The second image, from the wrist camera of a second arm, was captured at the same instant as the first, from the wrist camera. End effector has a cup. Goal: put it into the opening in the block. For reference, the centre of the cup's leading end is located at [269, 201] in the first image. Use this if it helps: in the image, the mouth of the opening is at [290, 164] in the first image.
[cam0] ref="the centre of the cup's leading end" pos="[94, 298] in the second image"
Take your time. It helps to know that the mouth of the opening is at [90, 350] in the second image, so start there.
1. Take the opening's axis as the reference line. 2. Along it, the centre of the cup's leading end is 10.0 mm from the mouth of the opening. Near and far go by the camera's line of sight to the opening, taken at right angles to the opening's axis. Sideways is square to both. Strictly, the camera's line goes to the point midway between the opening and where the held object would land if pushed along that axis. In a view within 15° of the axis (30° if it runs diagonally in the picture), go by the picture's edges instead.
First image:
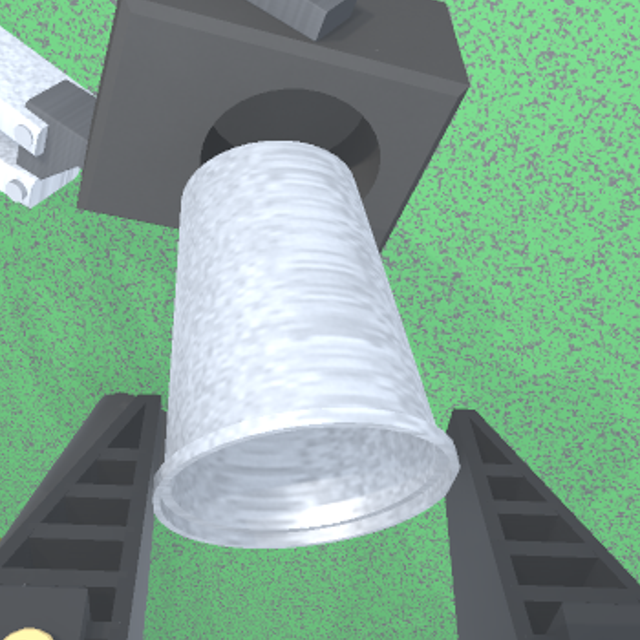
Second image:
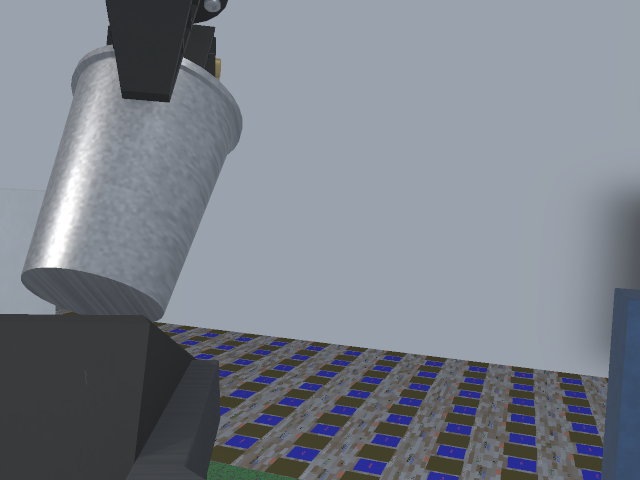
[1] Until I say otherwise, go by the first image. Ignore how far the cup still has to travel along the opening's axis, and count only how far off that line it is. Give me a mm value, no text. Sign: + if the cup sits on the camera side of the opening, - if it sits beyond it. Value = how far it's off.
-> 0.6

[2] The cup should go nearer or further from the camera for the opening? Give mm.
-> Further, 0.6 mm.

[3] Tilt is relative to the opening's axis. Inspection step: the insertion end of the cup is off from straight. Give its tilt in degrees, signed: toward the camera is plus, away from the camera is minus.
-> 10°

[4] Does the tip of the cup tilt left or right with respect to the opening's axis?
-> left
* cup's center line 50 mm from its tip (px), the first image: [306, 489]
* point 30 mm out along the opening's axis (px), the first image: [298, 291]
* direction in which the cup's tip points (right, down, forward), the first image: [-0.11, -0.81, 0.57]
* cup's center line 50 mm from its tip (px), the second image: [159, 110]
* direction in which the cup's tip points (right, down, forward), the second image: [-0.14, 0.88, -0.46]
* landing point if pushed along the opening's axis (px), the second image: [86, 347]
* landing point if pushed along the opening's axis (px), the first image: [268, 162]

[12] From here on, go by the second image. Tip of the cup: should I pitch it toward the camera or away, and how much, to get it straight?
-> Away, 4°

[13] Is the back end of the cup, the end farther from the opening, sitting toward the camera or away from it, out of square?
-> Away from it

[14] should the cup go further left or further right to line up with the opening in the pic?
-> further right

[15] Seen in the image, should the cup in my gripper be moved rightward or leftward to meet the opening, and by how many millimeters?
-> Rightward, 0.8 mm

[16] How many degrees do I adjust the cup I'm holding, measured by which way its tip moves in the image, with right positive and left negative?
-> 10°

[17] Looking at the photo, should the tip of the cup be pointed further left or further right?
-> It should be pointed further right.
